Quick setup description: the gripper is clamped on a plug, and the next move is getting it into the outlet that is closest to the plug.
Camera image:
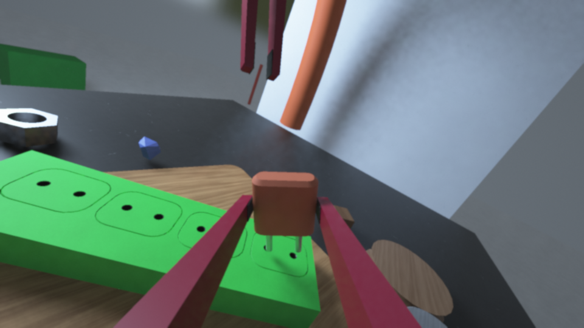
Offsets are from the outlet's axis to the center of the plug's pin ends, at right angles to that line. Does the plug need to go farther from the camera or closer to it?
Farther from the camera, by 4.7 mm.
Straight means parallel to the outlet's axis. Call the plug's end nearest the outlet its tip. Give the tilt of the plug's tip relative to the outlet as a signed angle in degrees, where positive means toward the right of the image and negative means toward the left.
+19°
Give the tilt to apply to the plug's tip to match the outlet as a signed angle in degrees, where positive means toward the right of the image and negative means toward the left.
-19°
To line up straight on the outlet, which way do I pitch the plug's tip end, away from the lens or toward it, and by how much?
Toward the lens, 7°
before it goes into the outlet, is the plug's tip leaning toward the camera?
no
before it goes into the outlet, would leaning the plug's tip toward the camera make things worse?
no
